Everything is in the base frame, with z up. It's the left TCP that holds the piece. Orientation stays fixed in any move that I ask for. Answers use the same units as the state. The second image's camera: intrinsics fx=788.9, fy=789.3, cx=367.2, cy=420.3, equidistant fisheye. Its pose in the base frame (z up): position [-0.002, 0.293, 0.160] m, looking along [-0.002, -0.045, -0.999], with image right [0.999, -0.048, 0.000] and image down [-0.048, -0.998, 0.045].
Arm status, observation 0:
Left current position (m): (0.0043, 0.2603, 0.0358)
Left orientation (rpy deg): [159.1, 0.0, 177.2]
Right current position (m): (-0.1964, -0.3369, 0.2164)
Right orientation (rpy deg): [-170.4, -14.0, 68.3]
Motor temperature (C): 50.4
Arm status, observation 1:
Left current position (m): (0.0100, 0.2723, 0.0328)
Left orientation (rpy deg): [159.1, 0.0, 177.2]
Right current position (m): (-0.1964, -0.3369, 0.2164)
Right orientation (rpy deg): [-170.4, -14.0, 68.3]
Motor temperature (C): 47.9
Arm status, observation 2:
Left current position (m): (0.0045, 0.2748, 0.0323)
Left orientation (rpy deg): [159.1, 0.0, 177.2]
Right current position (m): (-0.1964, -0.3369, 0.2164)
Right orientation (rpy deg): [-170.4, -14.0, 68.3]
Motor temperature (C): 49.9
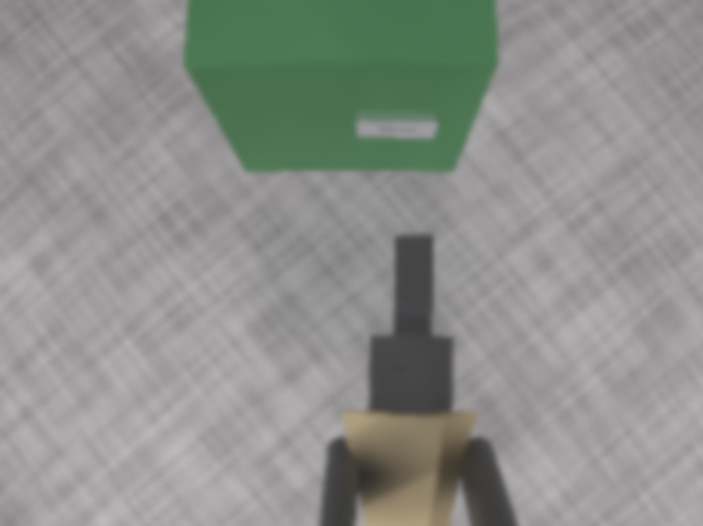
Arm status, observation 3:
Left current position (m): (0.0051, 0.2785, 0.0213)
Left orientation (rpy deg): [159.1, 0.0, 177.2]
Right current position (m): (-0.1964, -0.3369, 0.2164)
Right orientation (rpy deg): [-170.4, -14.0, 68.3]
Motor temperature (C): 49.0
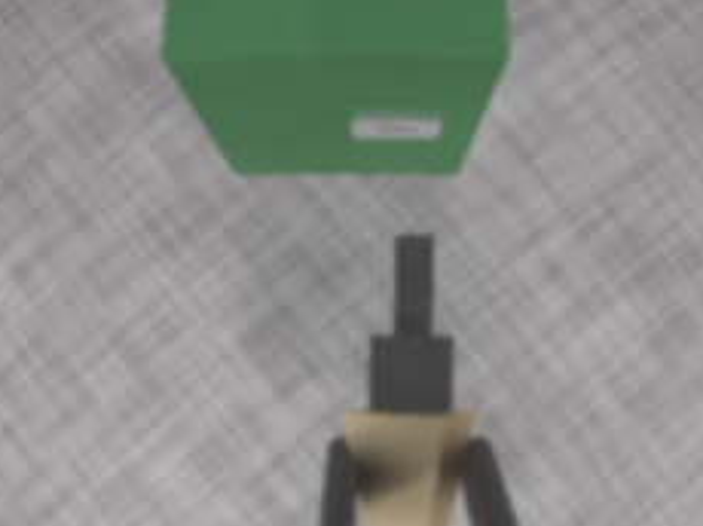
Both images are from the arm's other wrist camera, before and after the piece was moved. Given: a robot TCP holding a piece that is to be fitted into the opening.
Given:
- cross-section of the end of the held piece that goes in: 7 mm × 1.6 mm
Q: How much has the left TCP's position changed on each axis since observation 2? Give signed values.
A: (0.0006, 0.0037, -0.0110)

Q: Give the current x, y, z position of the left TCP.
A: (0.0051, 0.2785, 0.0213)
